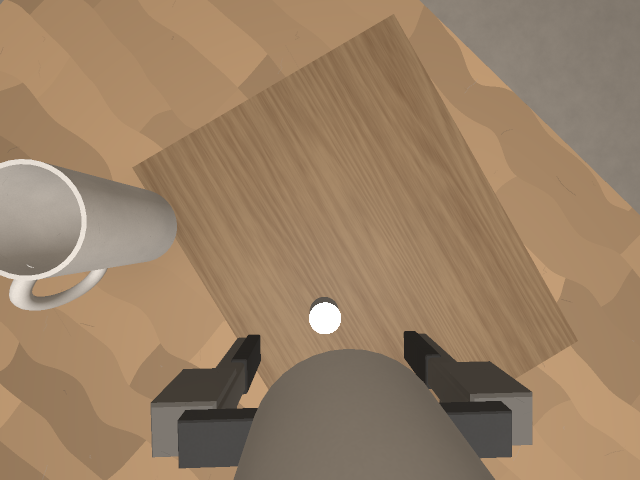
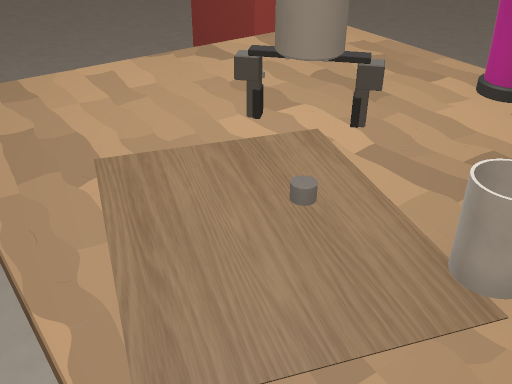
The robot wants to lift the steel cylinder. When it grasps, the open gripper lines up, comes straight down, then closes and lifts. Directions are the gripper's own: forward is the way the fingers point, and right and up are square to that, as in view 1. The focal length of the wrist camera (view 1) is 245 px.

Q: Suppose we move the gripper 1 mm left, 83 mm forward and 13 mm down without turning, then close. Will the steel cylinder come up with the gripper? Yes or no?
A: Yes
